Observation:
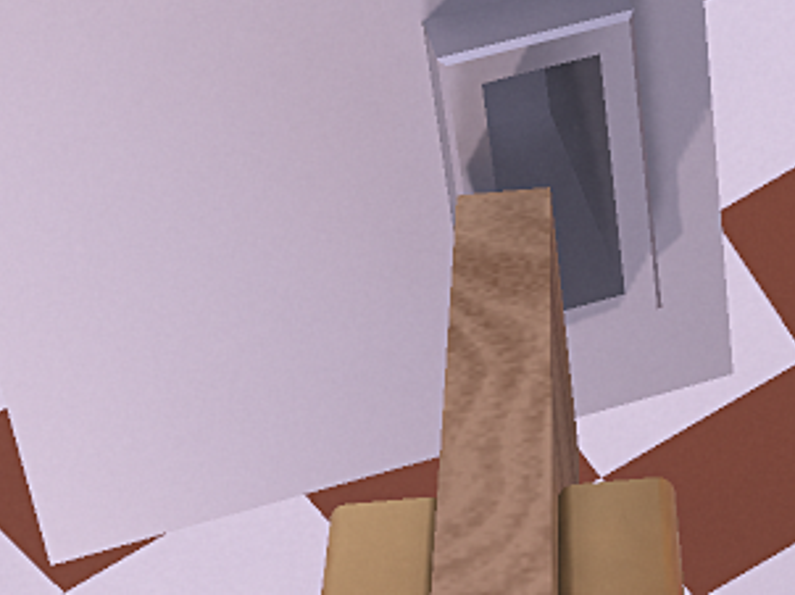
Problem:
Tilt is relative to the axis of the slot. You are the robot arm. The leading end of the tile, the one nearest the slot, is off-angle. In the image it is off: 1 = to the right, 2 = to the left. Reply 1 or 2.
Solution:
1
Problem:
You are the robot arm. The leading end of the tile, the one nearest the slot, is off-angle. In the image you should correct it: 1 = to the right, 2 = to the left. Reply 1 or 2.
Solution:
2
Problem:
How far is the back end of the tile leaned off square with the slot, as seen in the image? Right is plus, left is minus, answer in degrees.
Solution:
-11°
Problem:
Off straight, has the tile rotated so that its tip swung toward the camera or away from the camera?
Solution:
Away from the camera
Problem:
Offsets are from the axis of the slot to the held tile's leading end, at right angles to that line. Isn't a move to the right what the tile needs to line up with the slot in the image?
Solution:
Yes
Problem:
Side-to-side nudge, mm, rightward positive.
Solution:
5.1 mm
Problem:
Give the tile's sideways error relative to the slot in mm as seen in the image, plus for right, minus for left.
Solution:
-5.1 mm
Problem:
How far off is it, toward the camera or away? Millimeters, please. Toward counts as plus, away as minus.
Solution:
-5.3 mm
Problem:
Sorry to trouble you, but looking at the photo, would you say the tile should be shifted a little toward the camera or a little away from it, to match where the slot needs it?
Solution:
toward
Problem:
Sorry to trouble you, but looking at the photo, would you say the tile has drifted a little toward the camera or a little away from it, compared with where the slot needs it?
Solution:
away
